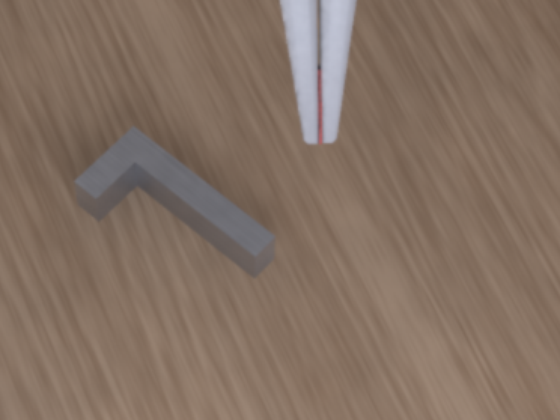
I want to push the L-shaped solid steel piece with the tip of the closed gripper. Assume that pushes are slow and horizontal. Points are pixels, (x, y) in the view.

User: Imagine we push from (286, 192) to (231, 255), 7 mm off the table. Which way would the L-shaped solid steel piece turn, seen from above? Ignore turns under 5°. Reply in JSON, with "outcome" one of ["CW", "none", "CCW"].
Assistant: {"outcome": "CW"}
